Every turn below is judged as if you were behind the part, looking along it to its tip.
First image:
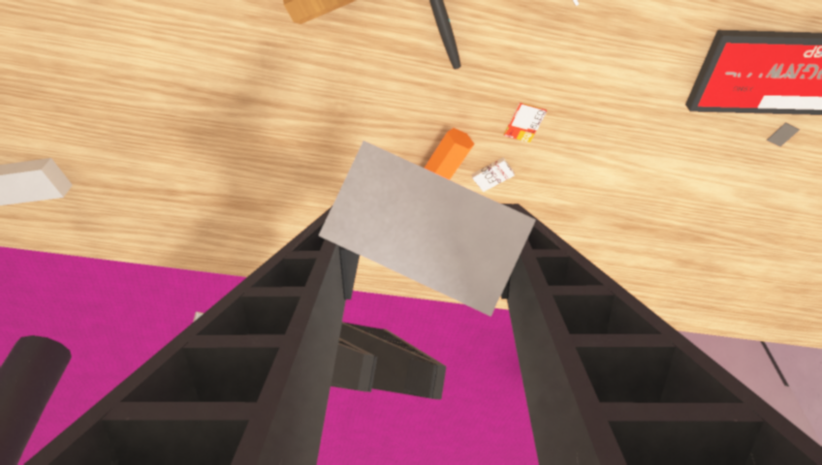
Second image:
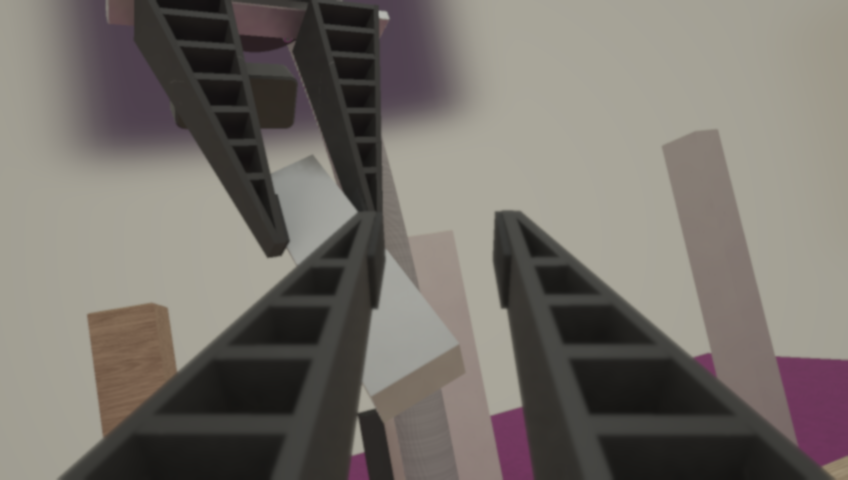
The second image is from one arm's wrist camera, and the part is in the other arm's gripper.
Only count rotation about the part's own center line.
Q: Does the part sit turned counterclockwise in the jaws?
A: no
